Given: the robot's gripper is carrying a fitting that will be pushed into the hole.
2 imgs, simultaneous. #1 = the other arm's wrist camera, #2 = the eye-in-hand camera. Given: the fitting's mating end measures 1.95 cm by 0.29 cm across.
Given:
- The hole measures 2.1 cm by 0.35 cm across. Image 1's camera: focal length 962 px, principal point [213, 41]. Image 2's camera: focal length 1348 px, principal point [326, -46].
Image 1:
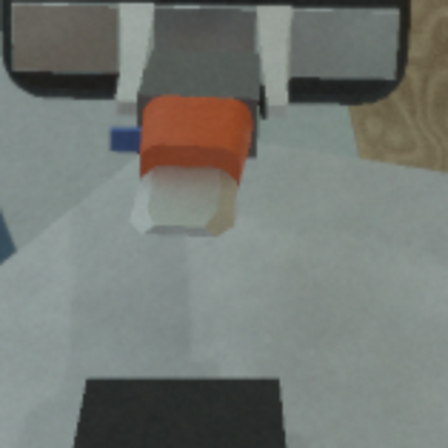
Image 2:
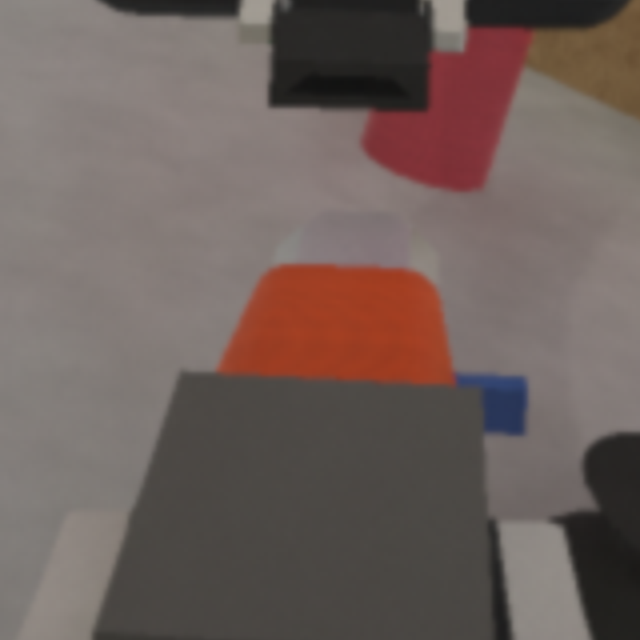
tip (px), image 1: [179, 230]
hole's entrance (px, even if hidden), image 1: [183, 403]
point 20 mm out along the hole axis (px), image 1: [187, 316]
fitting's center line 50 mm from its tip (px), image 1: [198, 122]
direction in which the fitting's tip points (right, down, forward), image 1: [-0.05, 0.31, -0.95]
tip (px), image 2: [359, 218]
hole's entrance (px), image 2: [349, 86]
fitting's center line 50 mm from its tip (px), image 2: [326, 468]
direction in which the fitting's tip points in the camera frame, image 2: [0.08, -0.26, 0.96]
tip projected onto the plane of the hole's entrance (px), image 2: [363, 86]
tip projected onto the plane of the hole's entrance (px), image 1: [167, 403]
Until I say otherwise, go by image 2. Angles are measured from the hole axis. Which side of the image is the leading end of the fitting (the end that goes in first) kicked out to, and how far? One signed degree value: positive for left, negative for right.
-3°
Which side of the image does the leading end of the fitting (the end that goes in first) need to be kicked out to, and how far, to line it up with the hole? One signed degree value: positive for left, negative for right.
3°
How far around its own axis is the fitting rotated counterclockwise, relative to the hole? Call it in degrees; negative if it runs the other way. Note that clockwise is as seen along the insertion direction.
+1
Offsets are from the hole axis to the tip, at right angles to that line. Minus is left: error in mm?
2.2 mm
